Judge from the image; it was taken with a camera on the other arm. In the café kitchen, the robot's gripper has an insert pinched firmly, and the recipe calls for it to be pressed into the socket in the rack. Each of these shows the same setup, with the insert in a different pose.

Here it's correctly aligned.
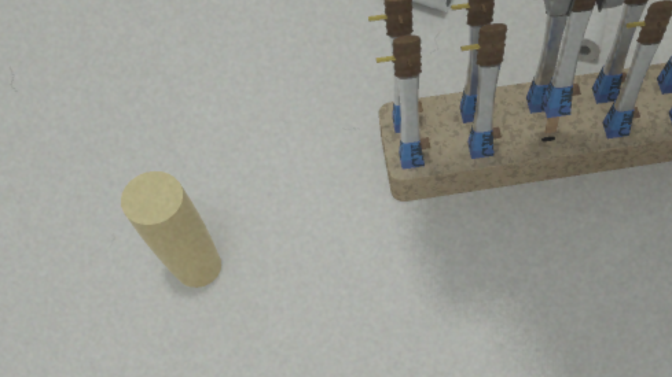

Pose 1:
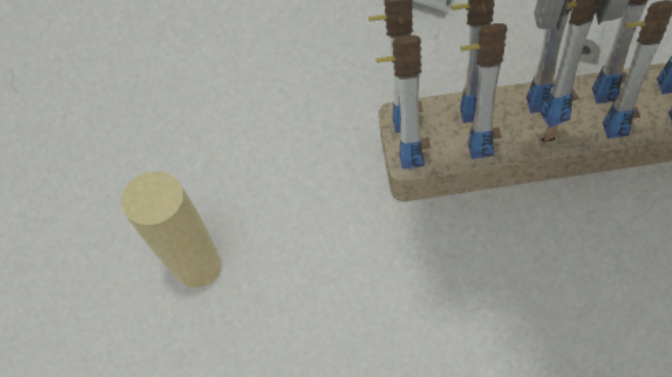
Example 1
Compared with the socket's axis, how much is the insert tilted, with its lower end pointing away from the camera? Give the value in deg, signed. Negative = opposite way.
0

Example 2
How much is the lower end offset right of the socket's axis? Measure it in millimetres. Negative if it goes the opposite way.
0.0

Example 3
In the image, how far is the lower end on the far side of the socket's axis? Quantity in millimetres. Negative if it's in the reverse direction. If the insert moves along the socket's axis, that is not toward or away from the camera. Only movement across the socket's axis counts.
0.0

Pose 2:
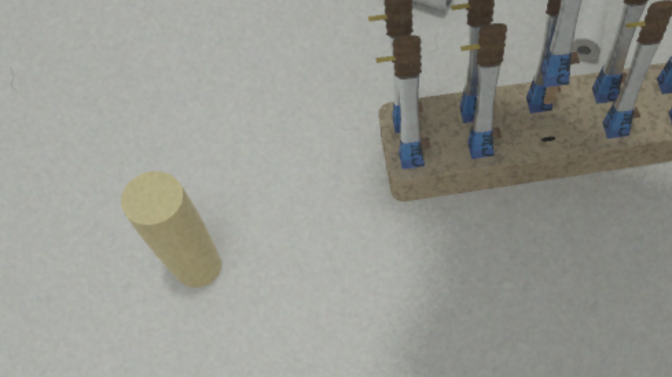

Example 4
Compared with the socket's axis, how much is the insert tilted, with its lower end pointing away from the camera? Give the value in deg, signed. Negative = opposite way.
0

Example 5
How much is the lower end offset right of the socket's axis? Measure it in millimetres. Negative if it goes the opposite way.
-2.8

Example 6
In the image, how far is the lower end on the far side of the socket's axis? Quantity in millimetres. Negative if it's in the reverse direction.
7.6

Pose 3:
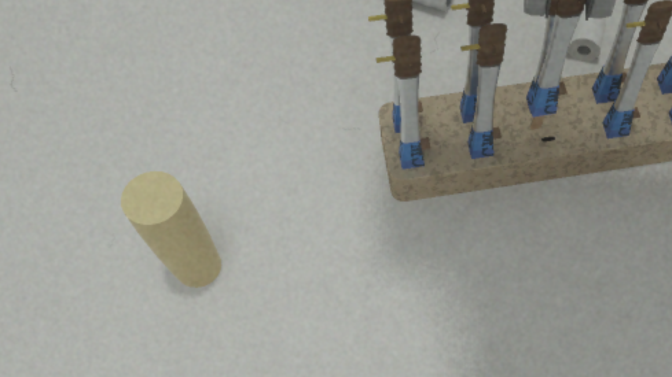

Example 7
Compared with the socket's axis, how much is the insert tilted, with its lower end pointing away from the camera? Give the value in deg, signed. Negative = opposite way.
4

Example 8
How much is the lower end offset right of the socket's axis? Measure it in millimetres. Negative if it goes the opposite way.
-5.6

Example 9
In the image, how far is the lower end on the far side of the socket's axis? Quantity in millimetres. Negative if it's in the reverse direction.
-2.7
